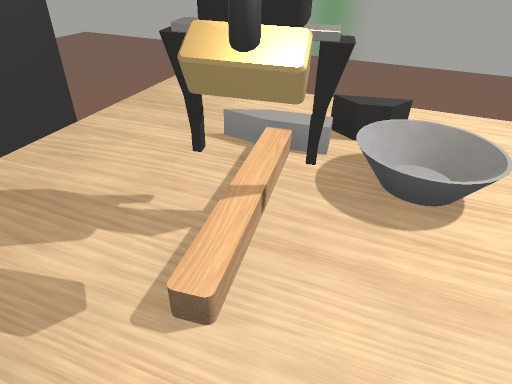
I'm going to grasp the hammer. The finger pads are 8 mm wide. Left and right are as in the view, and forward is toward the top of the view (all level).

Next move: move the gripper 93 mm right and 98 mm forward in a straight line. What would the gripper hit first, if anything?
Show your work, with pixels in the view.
Path of the gripper's tip: (253, 155) to (347, 111)
Height above the table: 45 mm to 45 mm
Nothing is in the way.
Answer: Nothing
